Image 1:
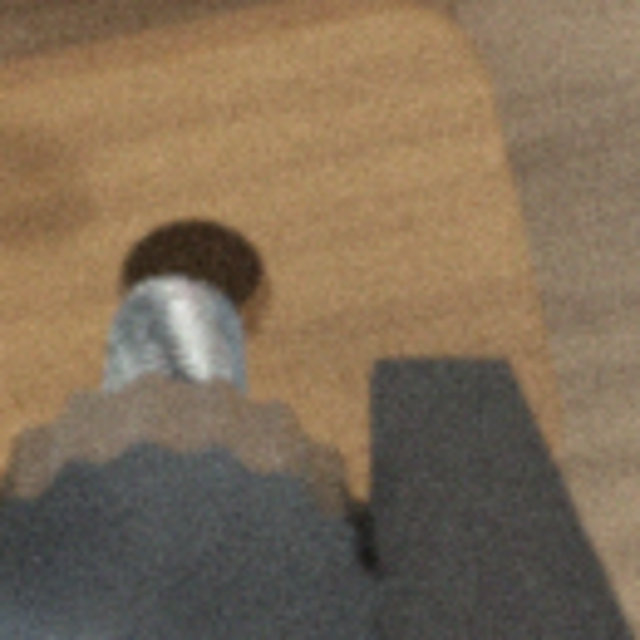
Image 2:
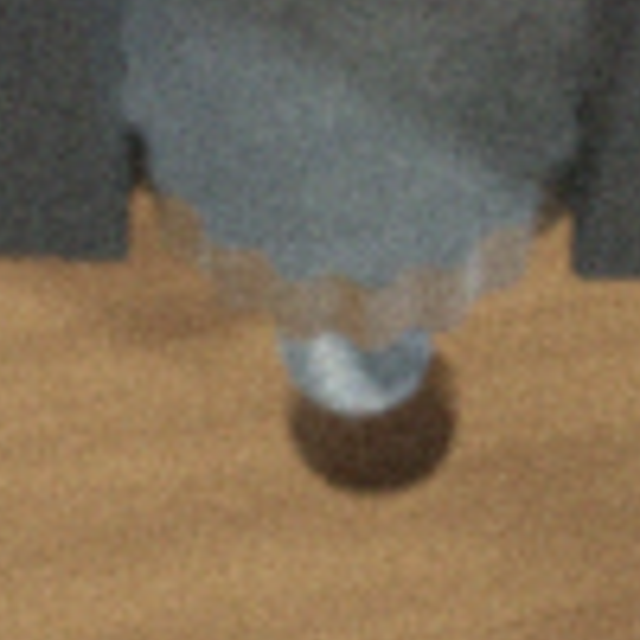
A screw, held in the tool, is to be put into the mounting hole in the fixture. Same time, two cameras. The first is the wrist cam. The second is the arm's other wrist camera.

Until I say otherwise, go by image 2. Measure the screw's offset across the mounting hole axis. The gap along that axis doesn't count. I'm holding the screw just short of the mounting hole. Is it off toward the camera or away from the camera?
It's off away from the camera.
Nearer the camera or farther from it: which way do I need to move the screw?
Nearer the camera.
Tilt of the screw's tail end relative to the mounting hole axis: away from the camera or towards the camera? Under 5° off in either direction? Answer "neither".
neither
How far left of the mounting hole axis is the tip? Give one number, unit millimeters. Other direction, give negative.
+1
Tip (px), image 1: (175, 339)
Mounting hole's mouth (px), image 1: (193, 291)
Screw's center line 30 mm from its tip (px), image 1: (169, 605)
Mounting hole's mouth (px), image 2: (372, 408)
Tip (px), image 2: (354, 337)
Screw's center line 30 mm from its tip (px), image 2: (355, 83)
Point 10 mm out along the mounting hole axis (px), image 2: (376, 345)
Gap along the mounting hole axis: 9 mm
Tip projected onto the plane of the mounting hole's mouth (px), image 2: (352, 394)
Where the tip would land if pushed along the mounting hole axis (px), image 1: (175, 280)
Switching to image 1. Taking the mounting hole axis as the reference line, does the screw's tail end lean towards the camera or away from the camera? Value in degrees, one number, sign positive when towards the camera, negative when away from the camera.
0
